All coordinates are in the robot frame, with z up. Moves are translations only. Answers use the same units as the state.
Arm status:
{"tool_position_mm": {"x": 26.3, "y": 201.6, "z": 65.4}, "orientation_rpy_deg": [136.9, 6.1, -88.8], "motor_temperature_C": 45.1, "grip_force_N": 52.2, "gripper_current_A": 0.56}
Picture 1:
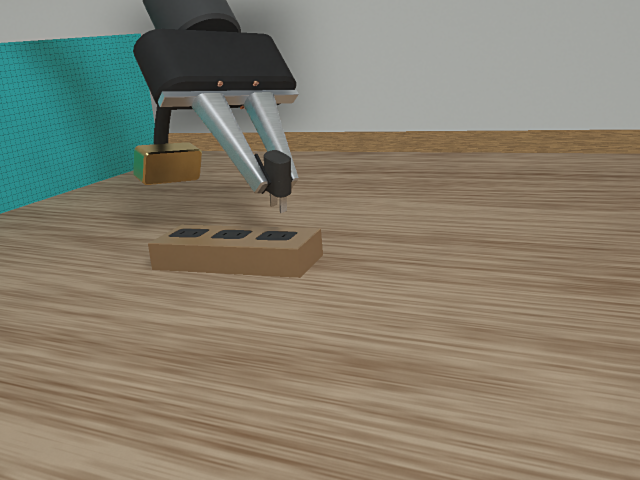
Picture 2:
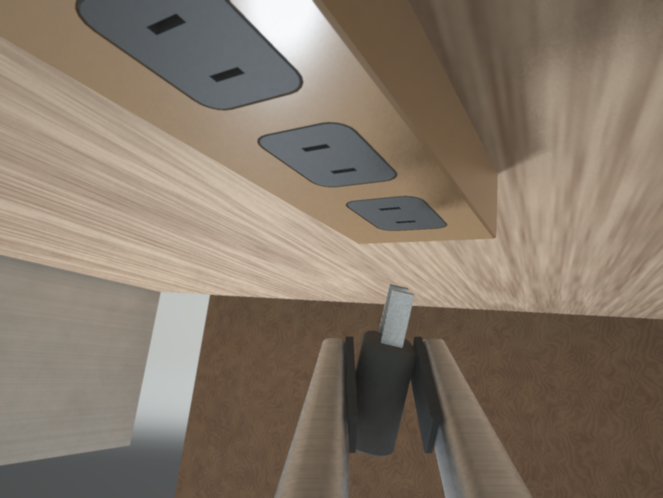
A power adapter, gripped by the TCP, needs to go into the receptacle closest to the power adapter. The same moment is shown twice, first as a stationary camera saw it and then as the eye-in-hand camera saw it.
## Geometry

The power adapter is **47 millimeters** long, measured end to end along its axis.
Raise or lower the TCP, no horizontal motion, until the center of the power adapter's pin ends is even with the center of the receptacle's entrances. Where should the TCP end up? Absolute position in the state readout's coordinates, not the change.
{"x": 26.3, "y": 201.6, "z": 43.3}

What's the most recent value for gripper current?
0.56 A
